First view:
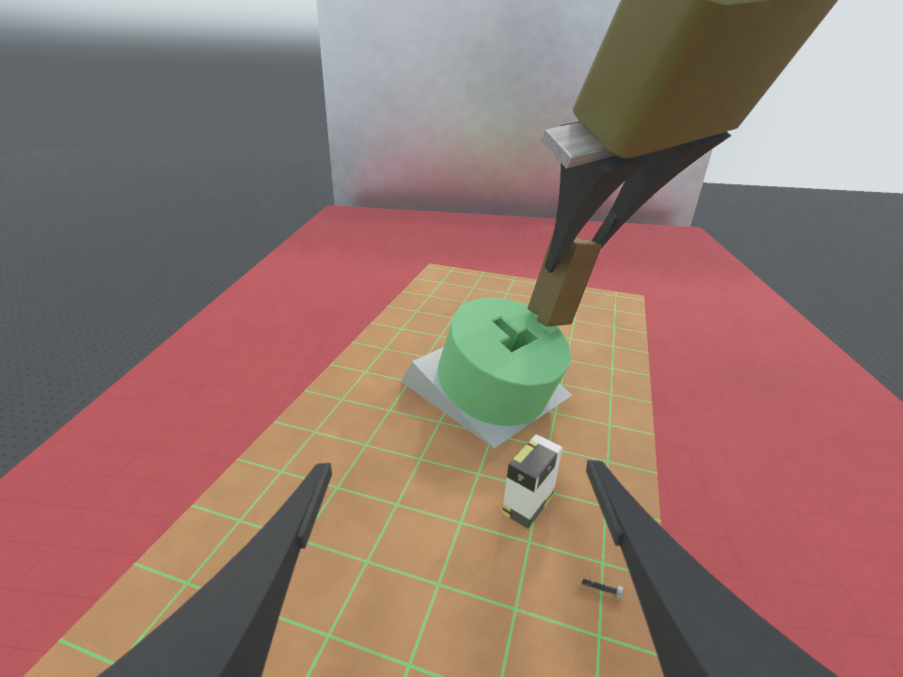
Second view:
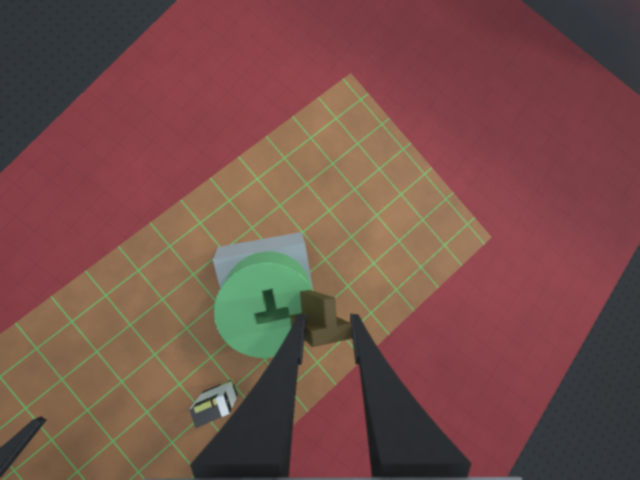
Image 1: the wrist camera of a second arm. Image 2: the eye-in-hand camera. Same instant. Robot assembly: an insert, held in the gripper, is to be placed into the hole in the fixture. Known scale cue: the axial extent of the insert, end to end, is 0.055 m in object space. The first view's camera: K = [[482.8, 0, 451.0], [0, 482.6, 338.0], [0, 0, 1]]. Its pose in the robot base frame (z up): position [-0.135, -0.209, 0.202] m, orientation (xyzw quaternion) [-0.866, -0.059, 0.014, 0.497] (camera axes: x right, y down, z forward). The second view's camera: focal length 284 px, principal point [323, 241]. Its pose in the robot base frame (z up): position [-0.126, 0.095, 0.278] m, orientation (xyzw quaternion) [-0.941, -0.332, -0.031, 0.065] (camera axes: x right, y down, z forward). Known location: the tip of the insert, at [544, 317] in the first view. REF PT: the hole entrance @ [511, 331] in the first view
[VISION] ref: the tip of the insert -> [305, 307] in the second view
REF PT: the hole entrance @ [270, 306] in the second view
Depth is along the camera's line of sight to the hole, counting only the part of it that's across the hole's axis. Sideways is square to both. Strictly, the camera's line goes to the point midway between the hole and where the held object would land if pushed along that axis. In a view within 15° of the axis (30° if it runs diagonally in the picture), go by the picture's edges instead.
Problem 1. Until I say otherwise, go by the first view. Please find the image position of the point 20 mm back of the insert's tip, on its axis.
[554, 289]

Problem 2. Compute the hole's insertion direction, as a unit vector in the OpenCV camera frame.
[-0.23, 0.71, 0.66]

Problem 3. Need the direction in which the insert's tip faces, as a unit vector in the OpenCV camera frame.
[-0.25, 0.88, 0.40]

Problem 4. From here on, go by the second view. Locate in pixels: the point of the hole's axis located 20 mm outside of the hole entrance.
[269, 317]

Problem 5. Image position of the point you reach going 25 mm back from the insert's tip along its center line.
[315, 312]

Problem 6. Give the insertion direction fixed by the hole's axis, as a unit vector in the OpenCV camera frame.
[-0.15, -0.19, 0.97]

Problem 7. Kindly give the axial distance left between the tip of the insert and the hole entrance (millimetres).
4.9

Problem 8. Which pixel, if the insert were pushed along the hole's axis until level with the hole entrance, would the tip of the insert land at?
[305, 304]

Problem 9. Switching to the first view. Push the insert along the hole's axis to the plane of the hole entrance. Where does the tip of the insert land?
[542, 322]

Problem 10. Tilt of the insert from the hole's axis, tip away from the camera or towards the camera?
towards

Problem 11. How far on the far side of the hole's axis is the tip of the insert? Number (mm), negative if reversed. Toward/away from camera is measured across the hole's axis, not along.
21.8

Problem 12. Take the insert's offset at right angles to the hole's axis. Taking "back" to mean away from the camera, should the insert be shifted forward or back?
forward

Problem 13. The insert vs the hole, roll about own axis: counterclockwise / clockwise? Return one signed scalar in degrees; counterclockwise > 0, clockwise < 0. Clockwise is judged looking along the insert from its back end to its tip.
-7

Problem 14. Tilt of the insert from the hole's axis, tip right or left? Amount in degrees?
5 deg right

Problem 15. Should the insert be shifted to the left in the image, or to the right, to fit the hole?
It should be shifted to the left.
